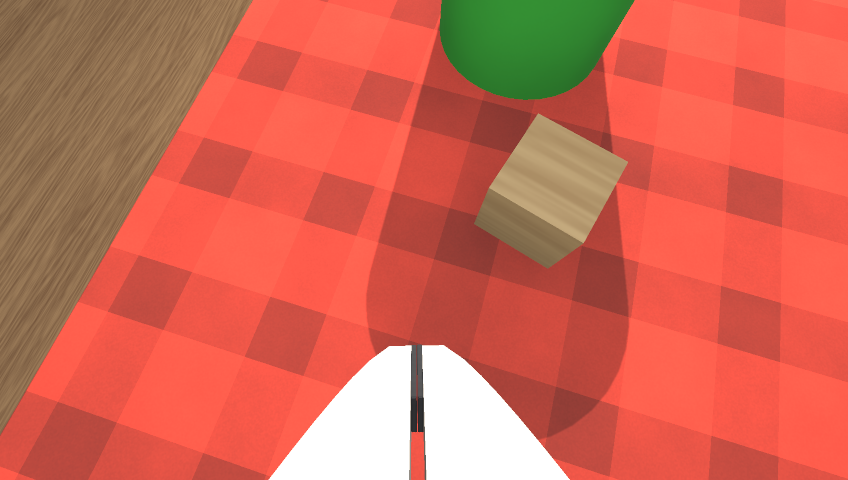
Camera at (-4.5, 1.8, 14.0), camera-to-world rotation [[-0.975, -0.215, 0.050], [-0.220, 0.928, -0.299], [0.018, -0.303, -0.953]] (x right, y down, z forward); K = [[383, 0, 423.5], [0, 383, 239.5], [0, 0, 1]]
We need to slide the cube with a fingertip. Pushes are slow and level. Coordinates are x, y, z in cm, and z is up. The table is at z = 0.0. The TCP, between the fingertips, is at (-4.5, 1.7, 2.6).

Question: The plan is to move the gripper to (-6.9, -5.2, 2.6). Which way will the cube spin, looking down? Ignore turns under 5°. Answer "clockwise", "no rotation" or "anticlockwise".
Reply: clockwise

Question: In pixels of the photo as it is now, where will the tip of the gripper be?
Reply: (531, 163)

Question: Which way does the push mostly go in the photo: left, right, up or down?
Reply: up

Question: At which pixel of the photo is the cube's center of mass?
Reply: (543, 196)

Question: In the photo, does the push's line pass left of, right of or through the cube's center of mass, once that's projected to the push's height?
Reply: Left of it
